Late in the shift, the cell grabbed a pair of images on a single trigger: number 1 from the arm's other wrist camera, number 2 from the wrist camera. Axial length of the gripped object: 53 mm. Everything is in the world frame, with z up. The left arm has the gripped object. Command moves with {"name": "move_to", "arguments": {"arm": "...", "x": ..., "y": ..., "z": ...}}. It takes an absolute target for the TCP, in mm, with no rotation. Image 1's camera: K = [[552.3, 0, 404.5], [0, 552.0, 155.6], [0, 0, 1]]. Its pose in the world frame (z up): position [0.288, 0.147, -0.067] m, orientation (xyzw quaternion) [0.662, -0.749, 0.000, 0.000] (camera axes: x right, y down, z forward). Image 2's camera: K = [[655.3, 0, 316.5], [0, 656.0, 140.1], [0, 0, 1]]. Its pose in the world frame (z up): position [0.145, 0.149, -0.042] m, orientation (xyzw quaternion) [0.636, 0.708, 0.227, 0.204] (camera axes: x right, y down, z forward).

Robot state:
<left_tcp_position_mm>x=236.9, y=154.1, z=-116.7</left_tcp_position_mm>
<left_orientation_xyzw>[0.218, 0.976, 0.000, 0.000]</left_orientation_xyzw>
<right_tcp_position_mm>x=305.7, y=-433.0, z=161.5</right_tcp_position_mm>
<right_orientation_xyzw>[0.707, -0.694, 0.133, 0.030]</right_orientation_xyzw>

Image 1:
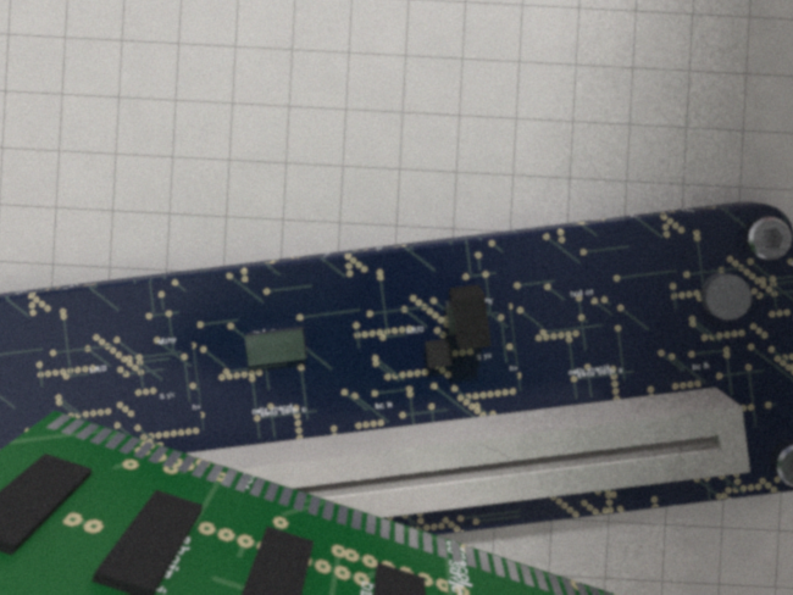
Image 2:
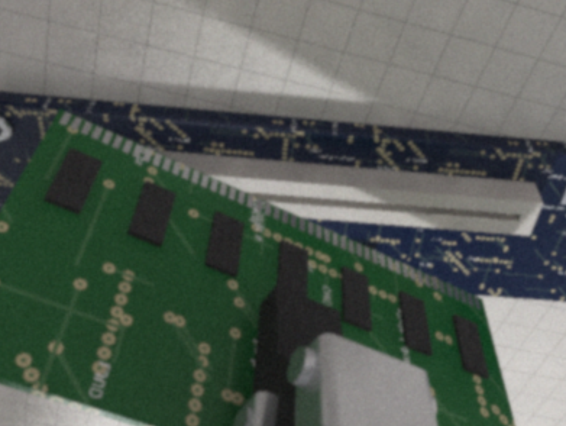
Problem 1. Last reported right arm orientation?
[0.707, -0.694, 0.133, 0.030]
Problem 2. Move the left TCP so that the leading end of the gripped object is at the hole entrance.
{"name": "move_to", "arguments": {"arm": "left", "x": 238.7, "y": 154.7, "z": -124.0}}
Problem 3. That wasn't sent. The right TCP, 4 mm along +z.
{"name": "move_to", "arguments": {"arm": "right", "x": 305.7, "y": -433.0, "z": 165.5}}
